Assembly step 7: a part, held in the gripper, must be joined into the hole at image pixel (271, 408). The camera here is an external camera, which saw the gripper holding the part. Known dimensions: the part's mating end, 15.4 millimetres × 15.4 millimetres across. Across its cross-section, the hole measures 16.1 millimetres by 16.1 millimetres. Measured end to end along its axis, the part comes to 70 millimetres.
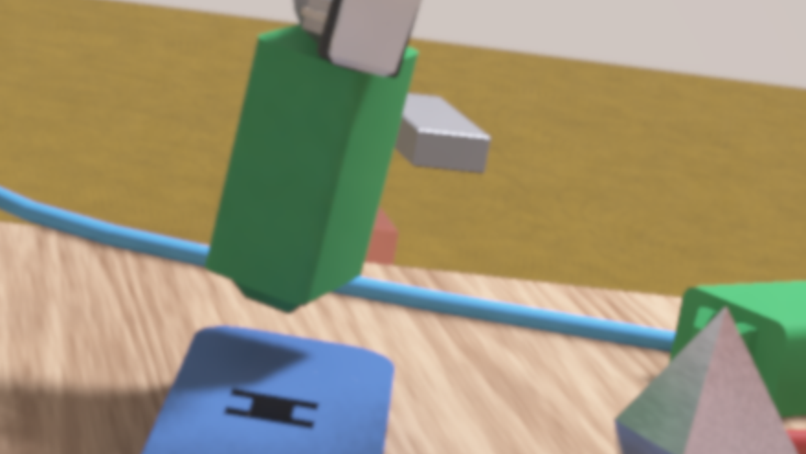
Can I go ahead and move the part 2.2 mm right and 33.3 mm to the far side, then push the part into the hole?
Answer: No. That move goes the wrong way. Swing the part's top 5° left and 4° to the far side, pivoting on its leading end. Turn it 20° counterclockwise, as seen from its top. Shift the part 2.2 mm right and 33.3 mm to the near side. Then push it straight in.
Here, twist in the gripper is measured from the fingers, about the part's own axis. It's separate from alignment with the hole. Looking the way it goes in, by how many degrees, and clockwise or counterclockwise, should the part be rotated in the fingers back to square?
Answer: It should be rotated 29° counterclockwise back to square.
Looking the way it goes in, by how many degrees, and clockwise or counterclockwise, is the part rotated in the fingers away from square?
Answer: It's rotated 29° clockwise away from square.
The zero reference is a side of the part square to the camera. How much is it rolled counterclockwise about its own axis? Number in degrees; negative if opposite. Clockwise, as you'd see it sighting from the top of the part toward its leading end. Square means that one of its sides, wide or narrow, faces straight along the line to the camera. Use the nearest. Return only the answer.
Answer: -21
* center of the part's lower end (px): [276, 301]
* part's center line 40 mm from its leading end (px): [325, 103]
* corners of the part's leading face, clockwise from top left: [244, 298], [265, 287], [309, 304], [288, 315]
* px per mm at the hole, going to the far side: 1.7
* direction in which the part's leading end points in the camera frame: [-0.23, 0.92, 0.32]
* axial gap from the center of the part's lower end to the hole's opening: 10.8 mm
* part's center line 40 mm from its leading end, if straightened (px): [308, 97]
